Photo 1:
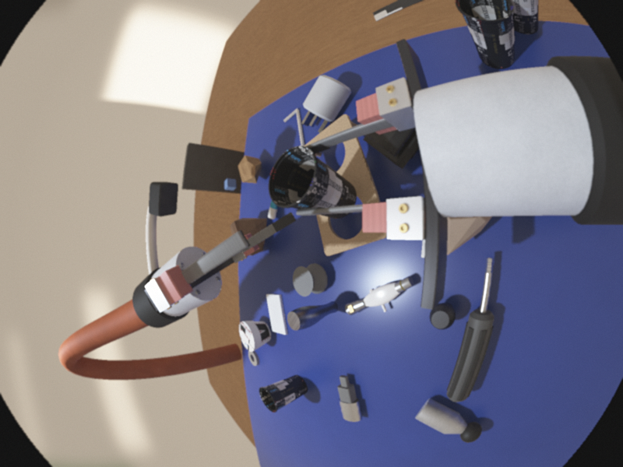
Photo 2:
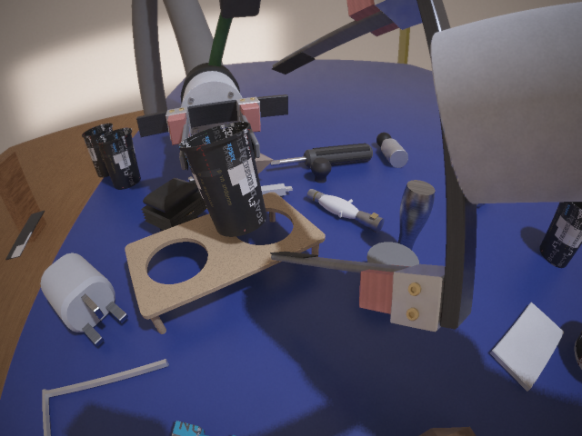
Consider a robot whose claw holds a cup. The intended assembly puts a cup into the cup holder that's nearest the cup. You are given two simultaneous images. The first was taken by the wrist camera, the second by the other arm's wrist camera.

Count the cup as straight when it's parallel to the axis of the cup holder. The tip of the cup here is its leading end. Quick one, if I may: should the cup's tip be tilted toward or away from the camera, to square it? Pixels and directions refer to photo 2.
Away
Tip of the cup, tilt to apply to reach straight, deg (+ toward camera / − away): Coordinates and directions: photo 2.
-6°
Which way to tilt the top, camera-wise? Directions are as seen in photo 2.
Toward the camera.
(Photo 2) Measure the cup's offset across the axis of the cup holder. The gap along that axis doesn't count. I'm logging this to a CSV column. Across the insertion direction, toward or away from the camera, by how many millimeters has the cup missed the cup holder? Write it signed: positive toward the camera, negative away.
3
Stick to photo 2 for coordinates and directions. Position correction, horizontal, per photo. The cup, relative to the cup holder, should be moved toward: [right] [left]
Right
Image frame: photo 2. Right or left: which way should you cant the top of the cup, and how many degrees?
Right, 9 degrees
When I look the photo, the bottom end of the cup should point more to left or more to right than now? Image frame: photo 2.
left
